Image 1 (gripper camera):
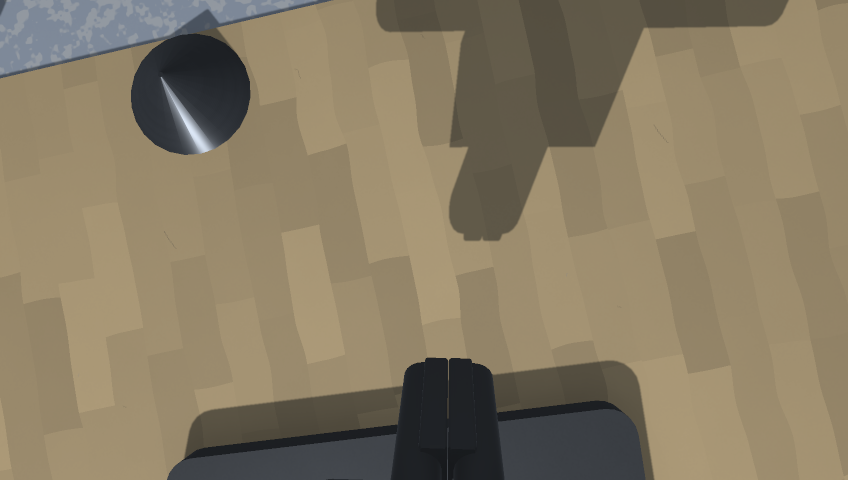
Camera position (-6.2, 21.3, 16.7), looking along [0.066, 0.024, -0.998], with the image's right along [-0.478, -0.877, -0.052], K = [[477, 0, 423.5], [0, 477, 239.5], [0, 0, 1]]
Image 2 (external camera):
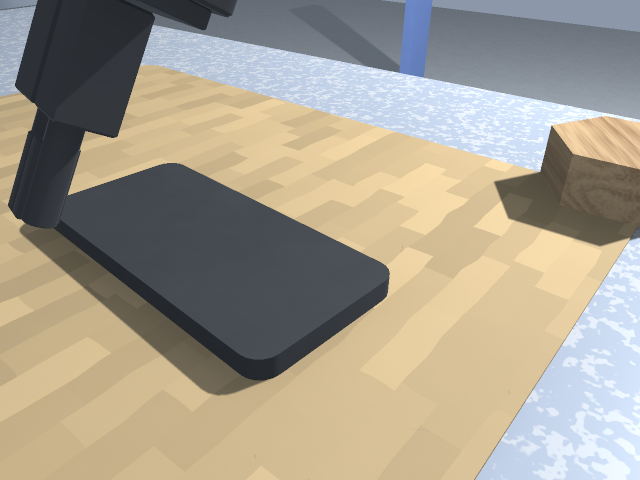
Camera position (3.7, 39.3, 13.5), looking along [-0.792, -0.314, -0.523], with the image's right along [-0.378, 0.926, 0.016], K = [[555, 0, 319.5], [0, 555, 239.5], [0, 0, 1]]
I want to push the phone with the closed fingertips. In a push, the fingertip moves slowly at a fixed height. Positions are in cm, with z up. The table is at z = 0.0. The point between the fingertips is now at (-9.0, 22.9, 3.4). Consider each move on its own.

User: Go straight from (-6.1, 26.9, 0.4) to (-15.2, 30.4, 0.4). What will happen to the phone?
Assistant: It slides, and turns counterclockwise by about 40° (seen from above).

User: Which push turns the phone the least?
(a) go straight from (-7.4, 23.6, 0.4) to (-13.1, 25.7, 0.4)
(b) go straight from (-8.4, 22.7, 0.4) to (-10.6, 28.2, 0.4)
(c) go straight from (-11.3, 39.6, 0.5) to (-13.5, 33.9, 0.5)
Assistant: (c)

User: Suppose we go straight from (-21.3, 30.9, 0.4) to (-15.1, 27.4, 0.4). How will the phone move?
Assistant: It slides along with almost no turn.
